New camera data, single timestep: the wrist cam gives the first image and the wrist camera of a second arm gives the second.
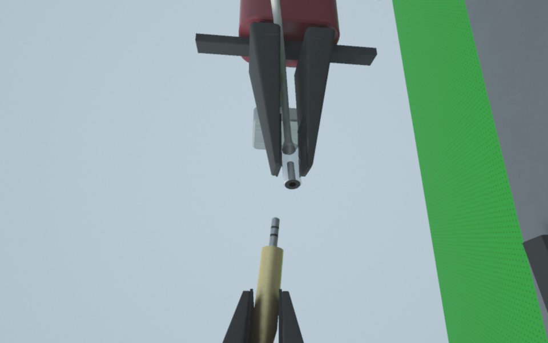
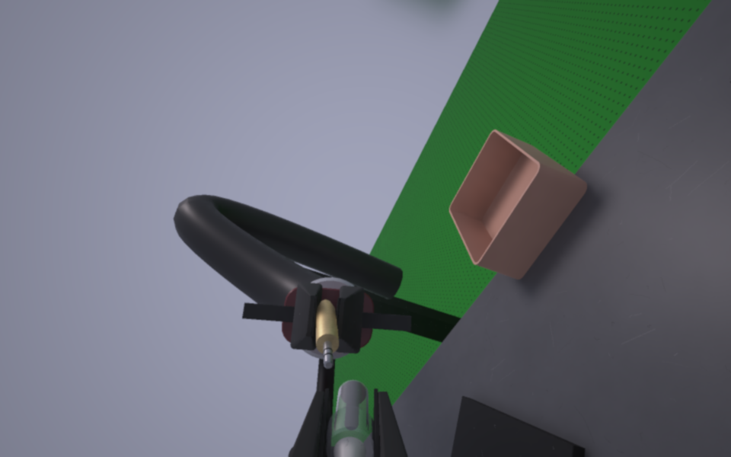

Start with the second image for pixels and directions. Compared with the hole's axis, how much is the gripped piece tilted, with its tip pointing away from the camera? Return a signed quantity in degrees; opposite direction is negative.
5

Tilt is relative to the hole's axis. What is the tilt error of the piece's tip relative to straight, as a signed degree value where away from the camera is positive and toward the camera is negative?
+5°

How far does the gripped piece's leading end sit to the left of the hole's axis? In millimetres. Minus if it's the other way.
9.2

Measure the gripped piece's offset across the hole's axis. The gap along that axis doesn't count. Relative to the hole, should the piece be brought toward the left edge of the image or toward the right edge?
It should be brought toward the right edge.

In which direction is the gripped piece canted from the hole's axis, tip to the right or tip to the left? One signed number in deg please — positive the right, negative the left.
8

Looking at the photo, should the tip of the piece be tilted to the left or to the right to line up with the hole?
To the left.

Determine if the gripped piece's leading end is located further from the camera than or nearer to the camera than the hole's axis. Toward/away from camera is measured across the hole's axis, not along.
further

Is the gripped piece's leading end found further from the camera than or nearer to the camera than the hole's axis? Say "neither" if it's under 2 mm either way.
further

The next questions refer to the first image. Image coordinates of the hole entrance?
(292, 184)

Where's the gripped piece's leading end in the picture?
(275, 218)

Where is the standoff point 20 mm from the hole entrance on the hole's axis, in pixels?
(296, 219)

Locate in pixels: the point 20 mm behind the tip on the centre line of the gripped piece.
(271, 264)

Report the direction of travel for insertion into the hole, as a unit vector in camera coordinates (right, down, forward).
[-0.04, -0.76, 0.65]

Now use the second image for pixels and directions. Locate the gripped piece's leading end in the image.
(328, 365)

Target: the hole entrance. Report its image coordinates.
(353, 393)

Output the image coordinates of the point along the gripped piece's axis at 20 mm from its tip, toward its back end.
(327, 336)

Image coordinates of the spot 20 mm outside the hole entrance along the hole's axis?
(355, 360)

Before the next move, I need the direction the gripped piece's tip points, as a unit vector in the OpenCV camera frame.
[0.13, 0.23, -0.96]

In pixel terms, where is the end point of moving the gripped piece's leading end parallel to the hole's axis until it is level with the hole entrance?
(321, 399)

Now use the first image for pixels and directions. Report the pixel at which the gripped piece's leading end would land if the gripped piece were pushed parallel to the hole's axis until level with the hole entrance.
(274, 181)

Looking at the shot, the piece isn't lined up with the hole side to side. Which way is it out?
Left

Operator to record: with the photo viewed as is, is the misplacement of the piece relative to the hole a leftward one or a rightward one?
Leftward
